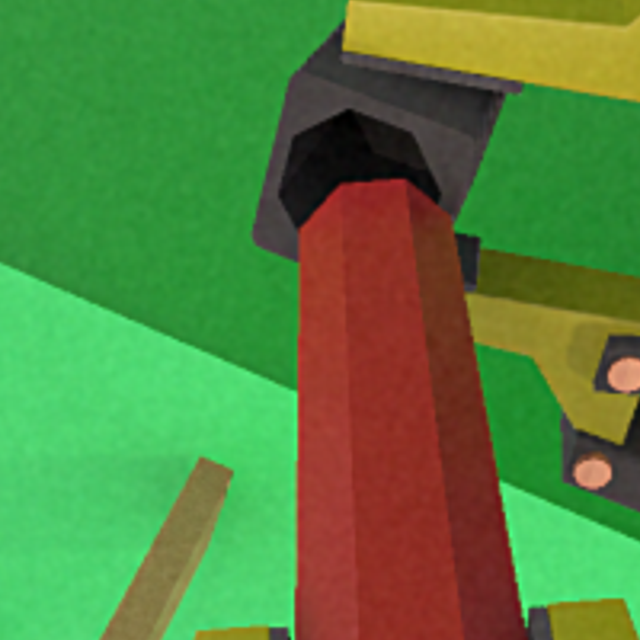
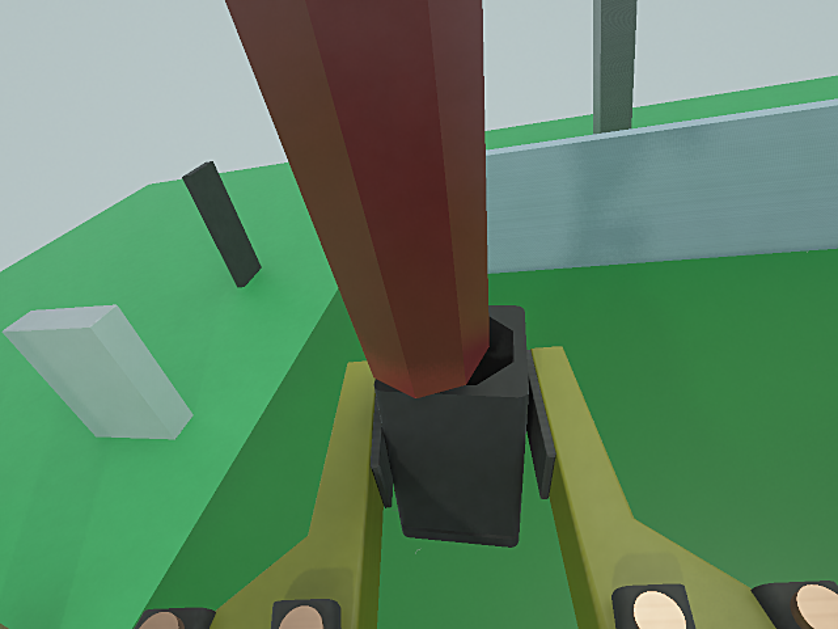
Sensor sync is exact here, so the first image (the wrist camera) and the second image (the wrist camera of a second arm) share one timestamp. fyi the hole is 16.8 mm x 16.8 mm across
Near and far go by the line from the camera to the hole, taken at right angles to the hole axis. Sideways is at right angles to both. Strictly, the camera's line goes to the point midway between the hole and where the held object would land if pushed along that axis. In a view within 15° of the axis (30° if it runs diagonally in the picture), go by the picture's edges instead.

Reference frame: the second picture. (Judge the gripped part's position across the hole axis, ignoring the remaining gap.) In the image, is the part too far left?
Yes
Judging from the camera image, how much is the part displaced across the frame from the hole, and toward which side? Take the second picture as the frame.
4.0 mm toward the left
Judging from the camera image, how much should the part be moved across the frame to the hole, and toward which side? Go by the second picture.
4.0 mm toward the right
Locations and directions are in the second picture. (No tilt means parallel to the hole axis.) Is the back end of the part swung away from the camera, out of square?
No
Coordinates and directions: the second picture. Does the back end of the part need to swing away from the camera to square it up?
Yes
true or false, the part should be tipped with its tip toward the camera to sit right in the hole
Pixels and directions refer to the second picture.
true
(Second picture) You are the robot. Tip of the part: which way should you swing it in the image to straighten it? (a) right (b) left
b
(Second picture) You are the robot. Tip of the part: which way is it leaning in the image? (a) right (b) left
a
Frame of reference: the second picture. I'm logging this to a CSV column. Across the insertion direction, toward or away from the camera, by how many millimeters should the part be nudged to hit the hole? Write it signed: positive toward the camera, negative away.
-3.3
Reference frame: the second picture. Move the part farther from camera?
Yes
